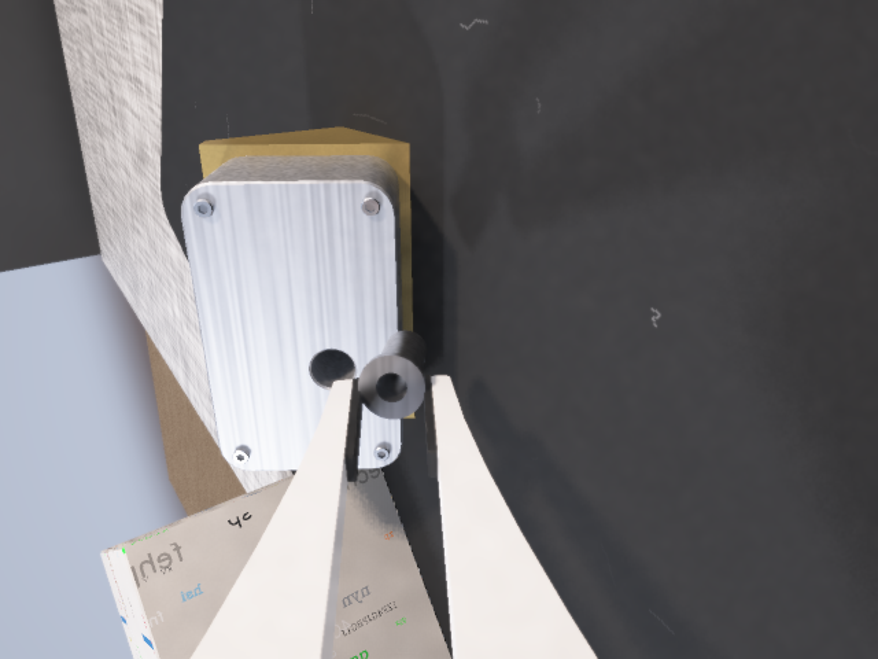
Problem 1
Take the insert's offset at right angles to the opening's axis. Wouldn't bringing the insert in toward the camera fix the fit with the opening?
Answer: No

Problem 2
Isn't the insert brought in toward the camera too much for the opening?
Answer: Yes

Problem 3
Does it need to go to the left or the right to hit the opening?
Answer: left

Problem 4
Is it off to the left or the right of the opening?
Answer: right

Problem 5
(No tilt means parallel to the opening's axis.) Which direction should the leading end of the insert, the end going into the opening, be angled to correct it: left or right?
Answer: left

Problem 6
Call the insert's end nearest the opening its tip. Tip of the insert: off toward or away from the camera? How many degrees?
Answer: Away, 9.3°

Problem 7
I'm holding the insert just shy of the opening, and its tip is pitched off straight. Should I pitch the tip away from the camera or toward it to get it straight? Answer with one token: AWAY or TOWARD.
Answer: TOWARD

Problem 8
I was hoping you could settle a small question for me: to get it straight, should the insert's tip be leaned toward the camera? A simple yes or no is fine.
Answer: Yes
